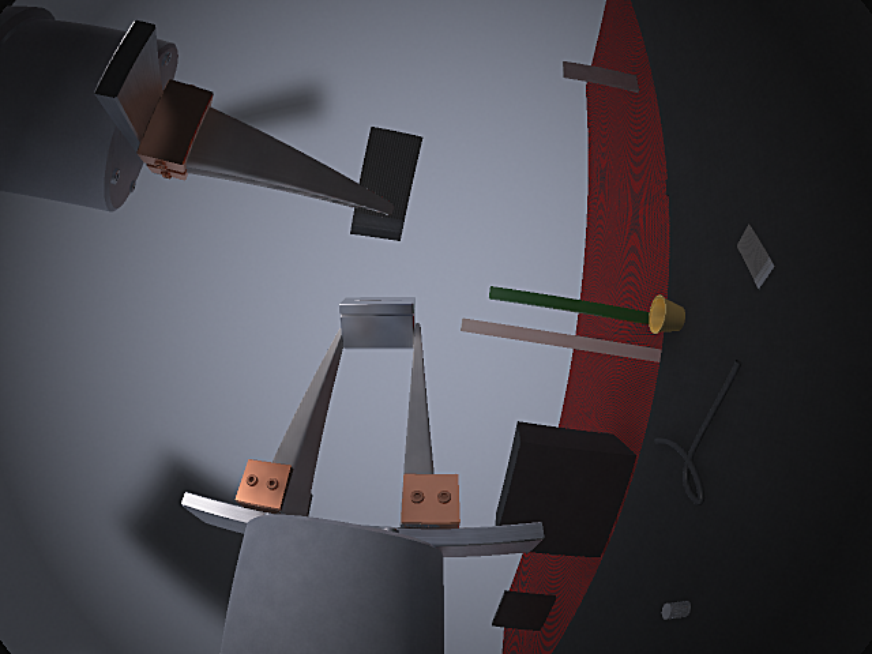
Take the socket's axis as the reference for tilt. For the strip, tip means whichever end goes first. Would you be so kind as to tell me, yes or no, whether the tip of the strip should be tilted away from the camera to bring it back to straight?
No
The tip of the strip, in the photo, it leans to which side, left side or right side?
left
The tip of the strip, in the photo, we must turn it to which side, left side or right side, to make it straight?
right
